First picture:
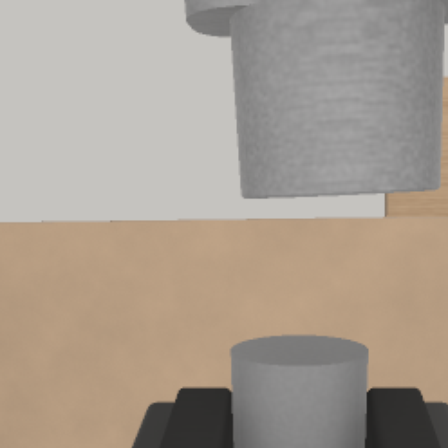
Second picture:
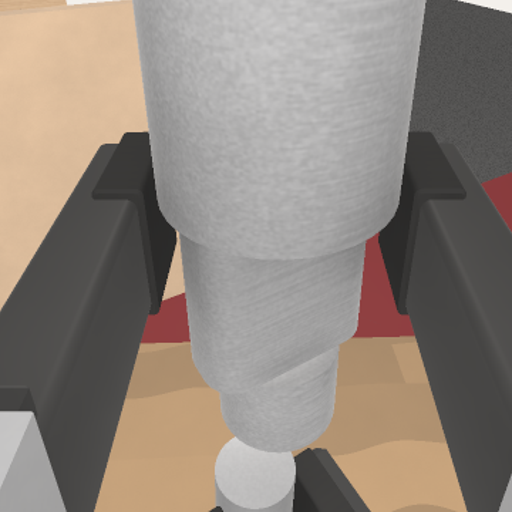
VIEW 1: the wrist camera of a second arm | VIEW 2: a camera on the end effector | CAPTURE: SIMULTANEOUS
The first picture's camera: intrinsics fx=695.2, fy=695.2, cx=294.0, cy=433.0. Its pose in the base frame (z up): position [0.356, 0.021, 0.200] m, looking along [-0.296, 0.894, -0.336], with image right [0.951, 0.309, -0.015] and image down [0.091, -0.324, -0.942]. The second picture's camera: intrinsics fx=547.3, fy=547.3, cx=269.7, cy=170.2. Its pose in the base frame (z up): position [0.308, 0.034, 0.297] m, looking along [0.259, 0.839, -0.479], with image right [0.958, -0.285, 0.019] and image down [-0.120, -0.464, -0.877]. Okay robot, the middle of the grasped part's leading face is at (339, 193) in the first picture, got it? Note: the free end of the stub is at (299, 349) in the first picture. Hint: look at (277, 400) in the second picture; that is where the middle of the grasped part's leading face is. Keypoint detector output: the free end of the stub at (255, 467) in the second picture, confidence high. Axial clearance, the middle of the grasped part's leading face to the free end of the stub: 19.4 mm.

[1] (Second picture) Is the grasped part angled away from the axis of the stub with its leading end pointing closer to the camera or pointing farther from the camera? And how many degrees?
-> farther, 1 deg
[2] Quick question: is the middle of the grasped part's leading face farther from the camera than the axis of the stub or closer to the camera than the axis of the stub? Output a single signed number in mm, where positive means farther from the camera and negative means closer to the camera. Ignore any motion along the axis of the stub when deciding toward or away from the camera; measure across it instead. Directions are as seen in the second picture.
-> 3
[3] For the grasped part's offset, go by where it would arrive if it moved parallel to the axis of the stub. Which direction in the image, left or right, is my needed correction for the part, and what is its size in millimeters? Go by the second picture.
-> Left, 4 mm
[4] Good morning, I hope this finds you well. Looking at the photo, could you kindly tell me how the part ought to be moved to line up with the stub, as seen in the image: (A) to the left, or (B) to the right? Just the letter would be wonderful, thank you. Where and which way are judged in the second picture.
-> A
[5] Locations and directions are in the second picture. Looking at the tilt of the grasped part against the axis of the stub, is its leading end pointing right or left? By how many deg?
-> right, 2 deg
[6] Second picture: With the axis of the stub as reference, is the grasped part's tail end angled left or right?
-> left
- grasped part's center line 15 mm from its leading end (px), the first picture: (336, 56)
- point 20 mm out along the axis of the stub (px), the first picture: (299, 188)
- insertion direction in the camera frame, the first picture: [0.00, 0.94, 0.34]
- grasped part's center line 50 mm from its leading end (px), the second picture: (277, 202)
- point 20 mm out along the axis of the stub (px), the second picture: (257, 407)
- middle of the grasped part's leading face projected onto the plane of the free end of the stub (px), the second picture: (273, 457)
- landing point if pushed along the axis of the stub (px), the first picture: (336, 349)
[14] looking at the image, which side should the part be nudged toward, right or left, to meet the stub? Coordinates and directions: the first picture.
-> left
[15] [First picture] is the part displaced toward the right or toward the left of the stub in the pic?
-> toward the right
